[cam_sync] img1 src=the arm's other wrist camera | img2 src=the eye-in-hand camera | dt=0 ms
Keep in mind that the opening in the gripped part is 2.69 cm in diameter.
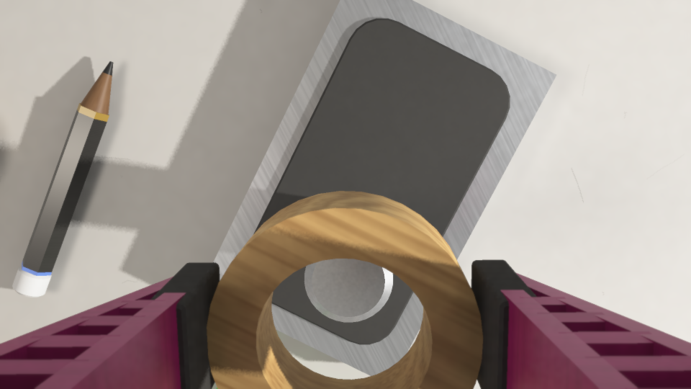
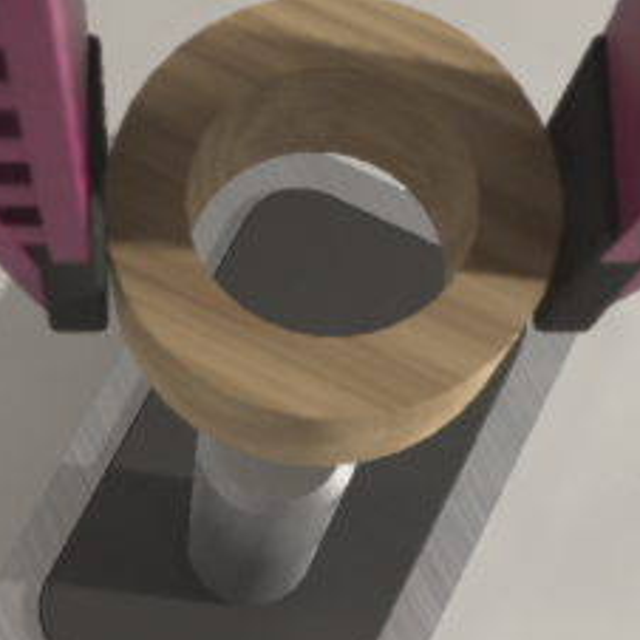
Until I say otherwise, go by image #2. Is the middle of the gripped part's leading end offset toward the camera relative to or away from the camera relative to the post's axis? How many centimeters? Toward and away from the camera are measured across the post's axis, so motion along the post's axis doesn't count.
Away, 0.50 cm
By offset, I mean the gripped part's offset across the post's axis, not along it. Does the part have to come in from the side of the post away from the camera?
Yes
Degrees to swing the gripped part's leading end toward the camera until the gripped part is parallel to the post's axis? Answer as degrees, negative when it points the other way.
+2.5
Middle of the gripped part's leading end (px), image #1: (347, 308)
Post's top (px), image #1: (348, 281)
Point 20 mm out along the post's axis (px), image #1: (347, 306)
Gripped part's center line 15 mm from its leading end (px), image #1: (343, 341)
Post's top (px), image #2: (279, 436)
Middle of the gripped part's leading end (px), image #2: (314, 271)
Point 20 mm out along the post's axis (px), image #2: (295, 379)
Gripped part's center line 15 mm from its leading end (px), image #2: (330, 204)
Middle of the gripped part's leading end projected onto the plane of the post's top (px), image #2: (281, 400)
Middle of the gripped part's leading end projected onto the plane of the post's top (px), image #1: (349, 260)
